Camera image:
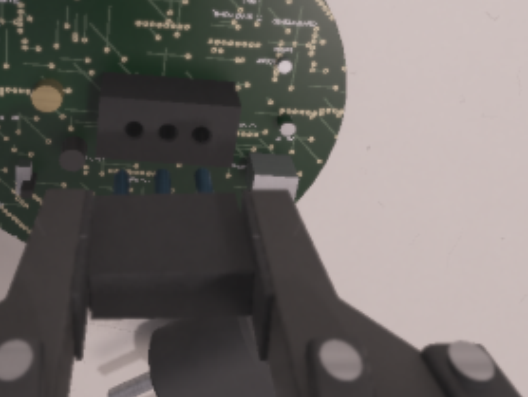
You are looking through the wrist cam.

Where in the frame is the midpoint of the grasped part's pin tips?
[162, 175]
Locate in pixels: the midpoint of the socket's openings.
[167, 133]
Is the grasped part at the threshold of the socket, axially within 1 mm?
no
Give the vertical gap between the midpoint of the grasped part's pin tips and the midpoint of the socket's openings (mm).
19.3
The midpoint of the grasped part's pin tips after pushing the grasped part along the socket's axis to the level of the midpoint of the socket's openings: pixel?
[160, 117]
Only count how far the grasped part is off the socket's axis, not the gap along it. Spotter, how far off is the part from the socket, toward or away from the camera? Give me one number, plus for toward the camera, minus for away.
+4.2 mm
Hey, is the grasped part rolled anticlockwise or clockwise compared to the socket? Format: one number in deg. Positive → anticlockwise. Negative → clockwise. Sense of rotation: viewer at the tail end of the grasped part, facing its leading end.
5.0
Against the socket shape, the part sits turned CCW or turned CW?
CCW
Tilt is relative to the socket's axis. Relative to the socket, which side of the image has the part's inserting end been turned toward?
Left
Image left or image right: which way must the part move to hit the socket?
Image right
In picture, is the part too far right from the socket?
No
